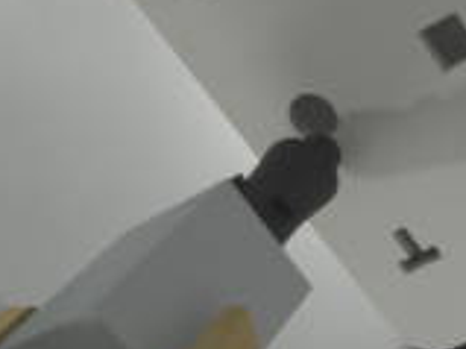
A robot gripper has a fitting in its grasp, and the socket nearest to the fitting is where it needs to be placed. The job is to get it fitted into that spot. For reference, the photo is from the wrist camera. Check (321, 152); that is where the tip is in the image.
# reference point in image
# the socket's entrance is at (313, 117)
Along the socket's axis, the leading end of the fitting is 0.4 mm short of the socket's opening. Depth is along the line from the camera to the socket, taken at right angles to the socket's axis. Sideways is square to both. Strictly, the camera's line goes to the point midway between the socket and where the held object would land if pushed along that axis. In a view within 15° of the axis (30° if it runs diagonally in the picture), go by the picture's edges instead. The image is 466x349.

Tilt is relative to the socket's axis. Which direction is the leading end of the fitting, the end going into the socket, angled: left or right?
right

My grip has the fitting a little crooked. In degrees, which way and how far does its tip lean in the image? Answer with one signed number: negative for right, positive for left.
-3.1°

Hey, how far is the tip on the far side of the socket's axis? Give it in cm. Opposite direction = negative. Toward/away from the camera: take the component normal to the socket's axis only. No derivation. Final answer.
+0.40

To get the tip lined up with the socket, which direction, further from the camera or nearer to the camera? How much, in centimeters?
Nearer, 0.40 cm
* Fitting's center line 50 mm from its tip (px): (167, 315)
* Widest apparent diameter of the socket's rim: 53 px
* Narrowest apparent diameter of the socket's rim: 43 px
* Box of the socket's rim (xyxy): [288, 93, 338, 140]
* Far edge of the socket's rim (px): (300, 133)
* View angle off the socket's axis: 30.6°
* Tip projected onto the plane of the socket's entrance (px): (322, 151)
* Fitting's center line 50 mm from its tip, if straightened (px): (195, 317)
